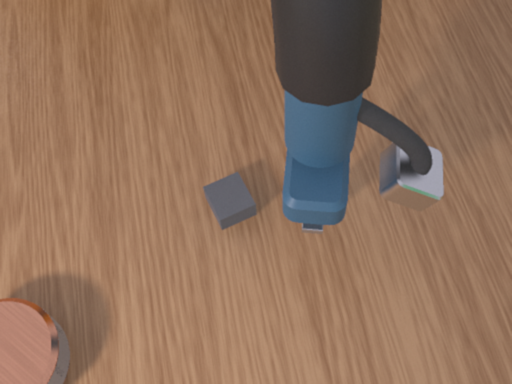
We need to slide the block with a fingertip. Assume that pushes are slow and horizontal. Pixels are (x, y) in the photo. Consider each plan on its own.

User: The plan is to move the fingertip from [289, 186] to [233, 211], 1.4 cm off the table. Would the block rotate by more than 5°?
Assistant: Yes

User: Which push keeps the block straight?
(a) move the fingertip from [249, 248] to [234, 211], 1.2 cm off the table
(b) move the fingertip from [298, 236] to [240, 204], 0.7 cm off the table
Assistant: (a)

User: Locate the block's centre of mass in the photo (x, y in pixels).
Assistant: [230, 200]
